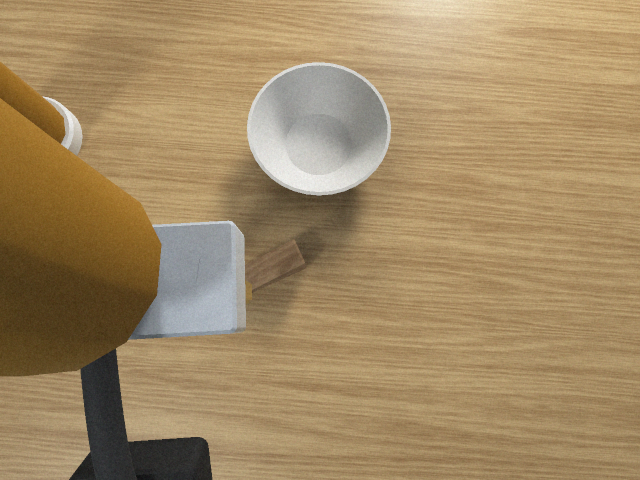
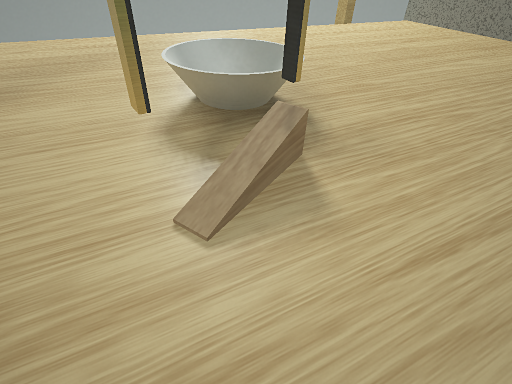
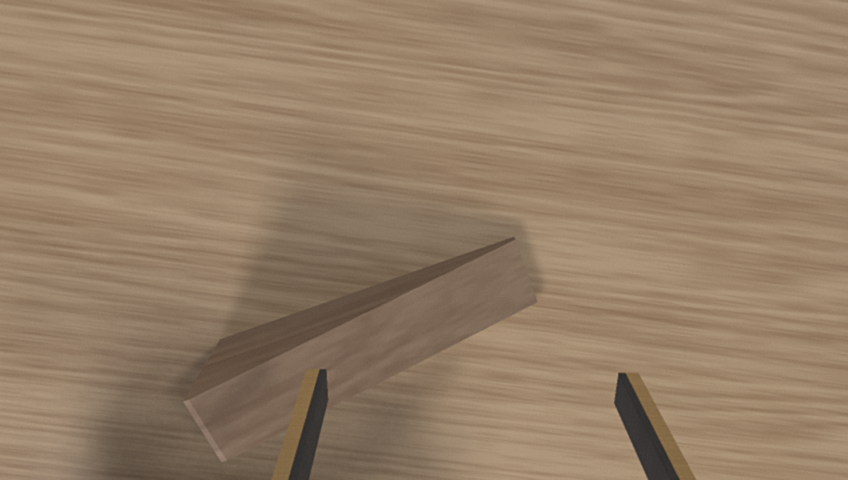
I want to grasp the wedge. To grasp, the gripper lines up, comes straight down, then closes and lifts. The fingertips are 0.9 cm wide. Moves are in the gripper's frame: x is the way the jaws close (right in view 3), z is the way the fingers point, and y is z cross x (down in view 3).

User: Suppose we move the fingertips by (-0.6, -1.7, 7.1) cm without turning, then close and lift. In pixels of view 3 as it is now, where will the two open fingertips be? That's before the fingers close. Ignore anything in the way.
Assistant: (337, 218) and (545, 220)

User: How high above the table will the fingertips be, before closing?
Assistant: 0.5 cm

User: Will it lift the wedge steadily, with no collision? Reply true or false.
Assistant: false
